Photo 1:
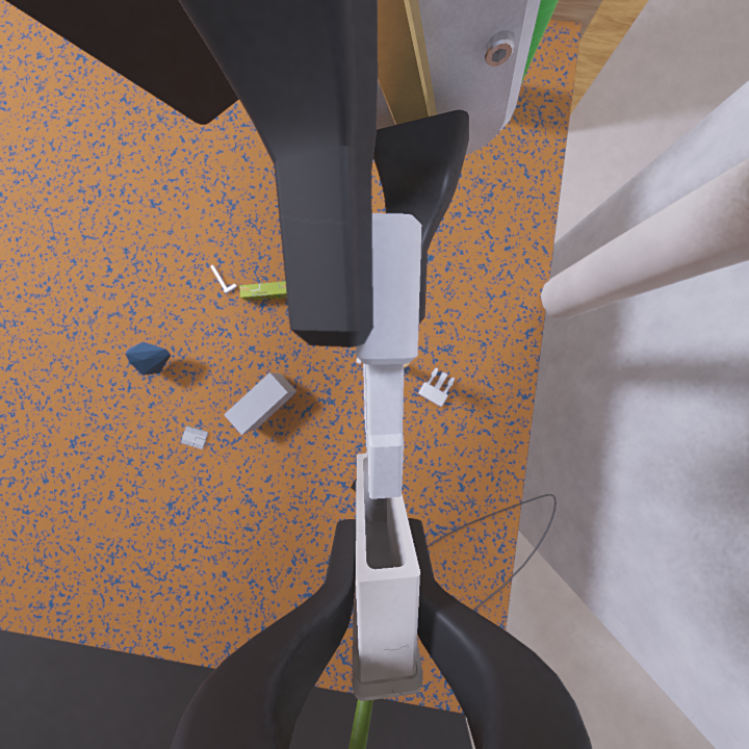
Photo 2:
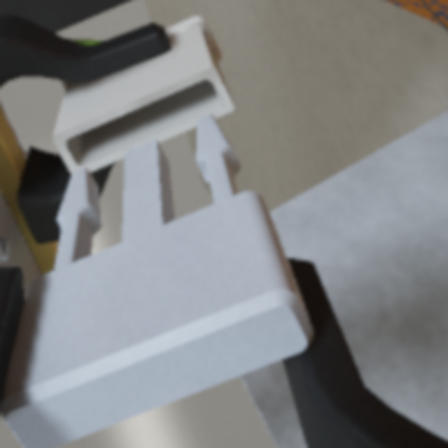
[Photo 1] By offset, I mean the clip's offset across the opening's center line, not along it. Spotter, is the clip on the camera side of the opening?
No
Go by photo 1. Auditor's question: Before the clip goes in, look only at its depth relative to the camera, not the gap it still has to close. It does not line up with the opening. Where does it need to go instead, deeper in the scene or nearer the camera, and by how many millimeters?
Nearer the camera, 1 mm
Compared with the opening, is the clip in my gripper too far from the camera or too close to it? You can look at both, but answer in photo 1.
It's too far from the camera.
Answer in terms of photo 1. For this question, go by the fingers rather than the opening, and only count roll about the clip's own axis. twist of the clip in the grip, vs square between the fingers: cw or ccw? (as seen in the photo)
ccw
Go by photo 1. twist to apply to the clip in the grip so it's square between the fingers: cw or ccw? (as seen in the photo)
cw
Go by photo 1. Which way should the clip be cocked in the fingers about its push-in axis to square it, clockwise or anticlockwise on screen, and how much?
clockwise, 23.9°
